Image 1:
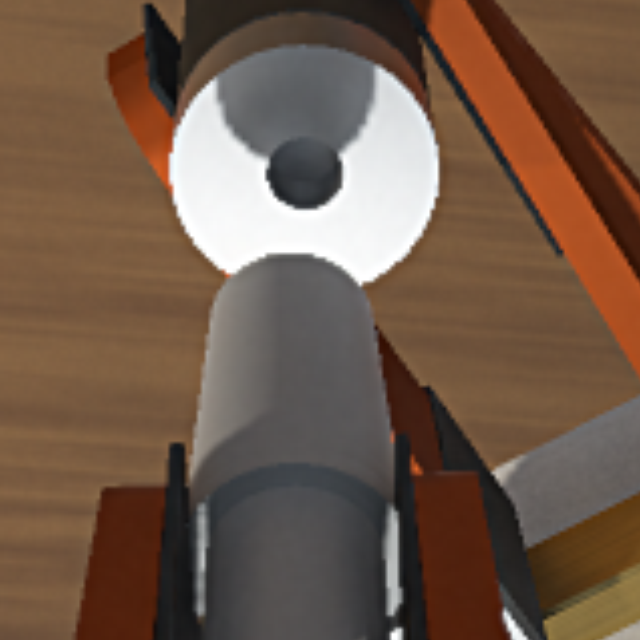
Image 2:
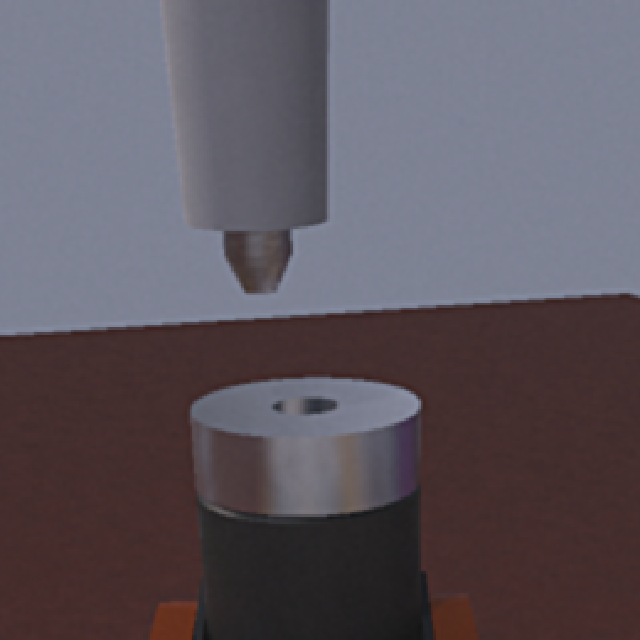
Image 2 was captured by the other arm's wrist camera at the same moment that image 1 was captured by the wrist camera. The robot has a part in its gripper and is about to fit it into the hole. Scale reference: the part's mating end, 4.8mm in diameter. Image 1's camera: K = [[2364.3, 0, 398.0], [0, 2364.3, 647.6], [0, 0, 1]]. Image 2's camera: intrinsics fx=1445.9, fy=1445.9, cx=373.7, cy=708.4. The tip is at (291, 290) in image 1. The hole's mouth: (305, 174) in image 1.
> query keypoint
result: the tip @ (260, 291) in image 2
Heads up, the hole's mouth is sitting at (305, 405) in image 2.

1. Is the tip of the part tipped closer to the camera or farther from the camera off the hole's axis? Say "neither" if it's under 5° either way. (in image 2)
neither
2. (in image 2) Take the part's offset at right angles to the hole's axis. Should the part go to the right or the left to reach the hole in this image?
The right
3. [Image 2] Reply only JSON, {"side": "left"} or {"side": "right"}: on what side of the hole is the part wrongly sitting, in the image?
{"side": "left"}
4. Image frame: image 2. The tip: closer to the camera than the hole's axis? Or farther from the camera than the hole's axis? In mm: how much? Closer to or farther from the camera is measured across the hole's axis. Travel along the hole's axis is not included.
2.7 mm closer
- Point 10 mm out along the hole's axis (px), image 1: (307, 241)
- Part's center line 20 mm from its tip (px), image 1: (293, 453)
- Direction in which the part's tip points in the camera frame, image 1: [-0.04, -0.57, 0.82]
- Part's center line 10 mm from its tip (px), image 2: (252, 138)
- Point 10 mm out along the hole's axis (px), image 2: (300, 266)
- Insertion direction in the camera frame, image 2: [0.02, 0.90, 0.44]
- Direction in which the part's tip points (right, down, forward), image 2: [0.02, 0.90, 0.44]
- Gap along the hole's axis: 8.9 mm
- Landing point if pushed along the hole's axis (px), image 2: (266, 416)
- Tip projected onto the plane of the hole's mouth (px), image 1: (290, 229)
